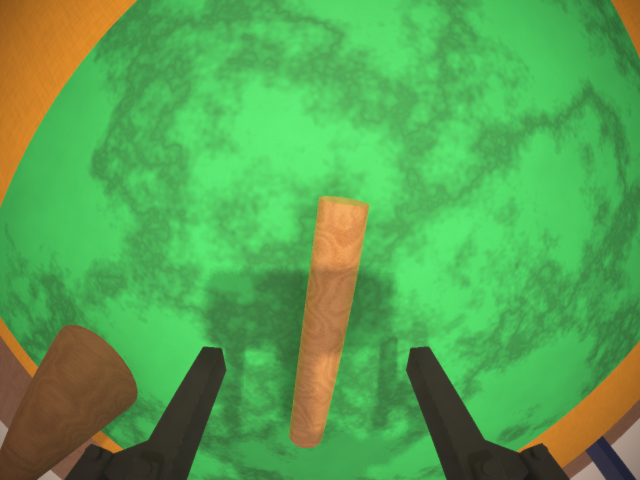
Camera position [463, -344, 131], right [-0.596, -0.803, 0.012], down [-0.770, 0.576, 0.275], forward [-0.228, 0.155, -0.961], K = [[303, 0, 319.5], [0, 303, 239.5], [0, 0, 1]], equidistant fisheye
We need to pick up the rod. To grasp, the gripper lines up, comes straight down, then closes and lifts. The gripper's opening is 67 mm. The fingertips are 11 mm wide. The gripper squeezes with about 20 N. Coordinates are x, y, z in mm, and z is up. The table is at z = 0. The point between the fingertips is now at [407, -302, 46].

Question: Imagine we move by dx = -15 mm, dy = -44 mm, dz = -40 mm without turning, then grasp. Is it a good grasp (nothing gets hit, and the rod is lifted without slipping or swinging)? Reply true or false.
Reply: false

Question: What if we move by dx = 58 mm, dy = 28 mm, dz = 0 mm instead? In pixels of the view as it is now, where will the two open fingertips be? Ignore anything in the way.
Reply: [83, 277] and [241, 286]

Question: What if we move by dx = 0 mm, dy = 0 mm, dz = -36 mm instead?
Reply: [244, 312] and [387, 312]

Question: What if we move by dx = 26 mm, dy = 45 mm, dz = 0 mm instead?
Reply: [116, 356] and [266, 374]

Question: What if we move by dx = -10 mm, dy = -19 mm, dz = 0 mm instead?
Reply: [280, 356] and [460, 347]

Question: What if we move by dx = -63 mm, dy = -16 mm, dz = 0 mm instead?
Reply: [354, 431] and [490, 412]

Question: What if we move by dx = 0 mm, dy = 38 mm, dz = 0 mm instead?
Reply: [166, 393] and [323, 406]

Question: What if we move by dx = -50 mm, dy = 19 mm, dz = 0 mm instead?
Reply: [275, 444] and [419, 437]

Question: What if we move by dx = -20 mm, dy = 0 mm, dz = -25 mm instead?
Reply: [269, 356] and [414, 352]
